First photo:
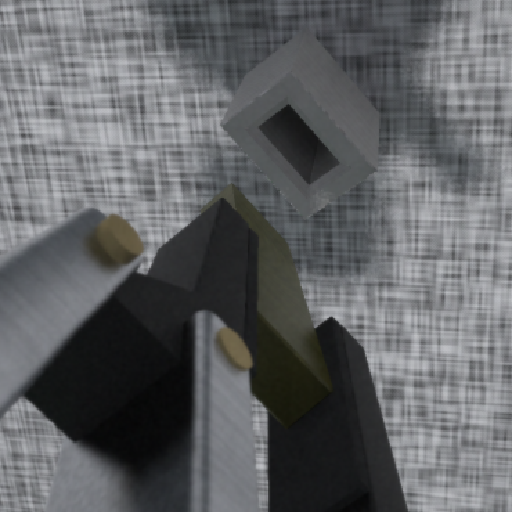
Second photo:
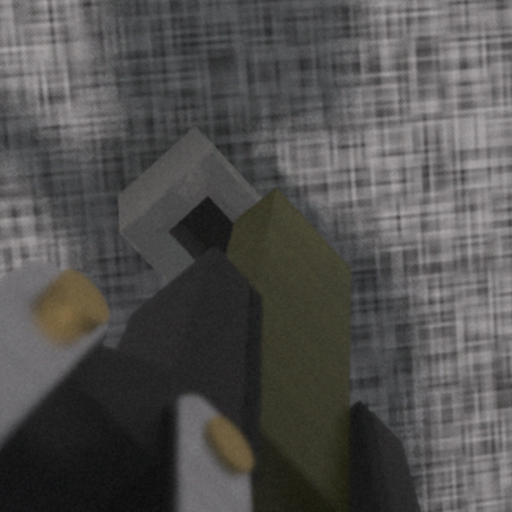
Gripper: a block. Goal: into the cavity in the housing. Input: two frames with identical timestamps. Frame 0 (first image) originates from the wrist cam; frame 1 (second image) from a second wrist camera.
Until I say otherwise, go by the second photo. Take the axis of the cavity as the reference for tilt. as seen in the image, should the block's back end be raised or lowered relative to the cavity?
it should be raised.
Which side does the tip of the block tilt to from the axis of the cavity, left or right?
Right
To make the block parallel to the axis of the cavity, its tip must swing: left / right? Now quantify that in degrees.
Left, 13°
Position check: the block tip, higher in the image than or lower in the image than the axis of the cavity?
Higher
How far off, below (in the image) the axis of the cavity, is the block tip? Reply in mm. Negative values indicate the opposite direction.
-7
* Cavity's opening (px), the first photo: [298, 148]
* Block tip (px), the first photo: [244, 225]
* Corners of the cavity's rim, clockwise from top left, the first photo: [256, 130], [287, 106], [340, 166], [308, 188]
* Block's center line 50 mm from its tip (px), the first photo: [265, 348]
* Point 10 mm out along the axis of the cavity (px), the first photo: [292, 169]
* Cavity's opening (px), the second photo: [224, 253]
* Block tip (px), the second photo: [293, 242]
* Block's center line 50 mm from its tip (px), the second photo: [265, 448]
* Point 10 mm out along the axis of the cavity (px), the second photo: [230, 268]
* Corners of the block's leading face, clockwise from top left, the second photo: [235, 218], [276, 185], [351, 267], [309, 297]
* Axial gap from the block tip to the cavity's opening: 23 mm
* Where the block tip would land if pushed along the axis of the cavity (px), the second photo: [270, 212]
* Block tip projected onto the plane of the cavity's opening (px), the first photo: [261, 174]
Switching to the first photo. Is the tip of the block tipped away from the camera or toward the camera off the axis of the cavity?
Away
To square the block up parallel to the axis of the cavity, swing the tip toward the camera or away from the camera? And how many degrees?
Toward, 15°
